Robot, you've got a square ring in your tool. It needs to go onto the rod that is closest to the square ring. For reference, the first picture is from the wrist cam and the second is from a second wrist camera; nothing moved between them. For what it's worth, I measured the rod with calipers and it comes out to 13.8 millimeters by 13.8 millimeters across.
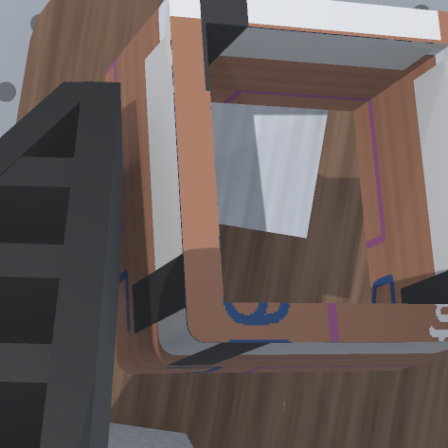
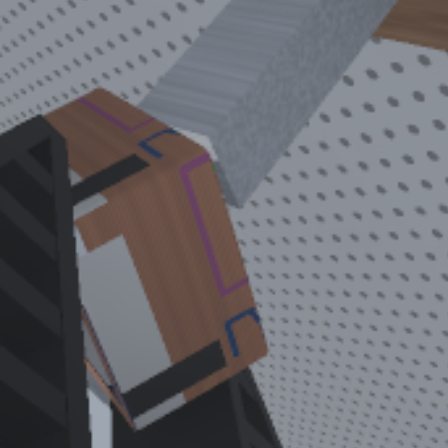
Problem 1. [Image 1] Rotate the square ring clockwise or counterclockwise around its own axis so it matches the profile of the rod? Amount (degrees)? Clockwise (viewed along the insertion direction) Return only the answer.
Clockwise, 9 degrees
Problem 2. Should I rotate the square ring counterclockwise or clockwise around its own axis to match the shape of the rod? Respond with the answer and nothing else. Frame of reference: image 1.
Clockwise
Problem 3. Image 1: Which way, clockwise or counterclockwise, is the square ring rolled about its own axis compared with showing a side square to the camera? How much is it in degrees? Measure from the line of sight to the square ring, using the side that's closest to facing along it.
Clockwise, 30 degrees
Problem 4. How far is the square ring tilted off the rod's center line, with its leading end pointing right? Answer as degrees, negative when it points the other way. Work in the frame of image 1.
-13
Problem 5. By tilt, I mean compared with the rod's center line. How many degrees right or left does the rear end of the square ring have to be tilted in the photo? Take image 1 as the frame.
13° left.
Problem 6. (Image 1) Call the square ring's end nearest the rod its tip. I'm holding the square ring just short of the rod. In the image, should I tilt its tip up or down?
Up
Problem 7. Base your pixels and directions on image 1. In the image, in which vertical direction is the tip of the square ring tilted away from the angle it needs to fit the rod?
Down
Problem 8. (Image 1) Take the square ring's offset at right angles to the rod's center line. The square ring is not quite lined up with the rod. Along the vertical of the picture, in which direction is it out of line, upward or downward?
Downward
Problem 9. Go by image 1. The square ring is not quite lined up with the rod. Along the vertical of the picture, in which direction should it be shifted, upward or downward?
Upward
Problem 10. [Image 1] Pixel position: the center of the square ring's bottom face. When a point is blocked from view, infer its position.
[256, 218]
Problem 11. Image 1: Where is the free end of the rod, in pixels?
[253, 162]
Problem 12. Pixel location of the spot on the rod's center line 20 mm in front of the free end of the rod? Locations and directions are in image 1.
[293, 165]
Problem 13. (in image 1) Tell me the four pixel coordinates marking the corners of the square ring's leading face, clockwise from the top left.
[103, 64], [377, 84], [406, 370], [116, 374]
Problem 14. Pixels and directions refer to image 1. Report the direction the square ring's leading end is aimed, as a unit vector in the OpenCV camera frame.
[-0.34, 0.27, 0.90]
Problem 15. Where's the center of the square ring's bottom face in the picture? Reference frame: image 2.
[183, 214]
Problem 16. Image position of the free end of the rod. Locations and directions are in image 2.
[185, 161]
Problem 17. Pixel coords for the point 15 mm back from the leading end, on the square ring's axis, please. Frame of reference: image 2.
[80, 270]
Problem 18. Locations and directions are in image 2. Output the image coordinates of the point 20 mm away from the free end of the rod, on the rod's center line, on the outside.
[92, 271]
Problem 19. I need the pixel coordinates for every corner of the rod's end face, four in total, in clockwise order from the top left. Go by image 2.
[128, 114], [207, 136], [240, 209], [165, 183]
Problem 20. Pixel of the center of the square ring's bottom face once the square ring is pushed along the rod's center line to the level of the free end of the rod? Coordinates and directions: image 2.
[217, 172]
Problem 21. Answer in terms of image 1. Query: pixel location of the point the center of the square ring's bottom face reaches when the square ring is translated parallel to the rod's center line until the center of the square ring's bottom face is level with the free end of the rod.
[243, 214]
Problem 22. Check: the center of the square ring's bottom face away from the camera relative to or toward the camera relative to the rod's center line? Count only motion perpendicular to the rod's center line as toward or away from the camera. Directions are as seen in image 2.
Toward
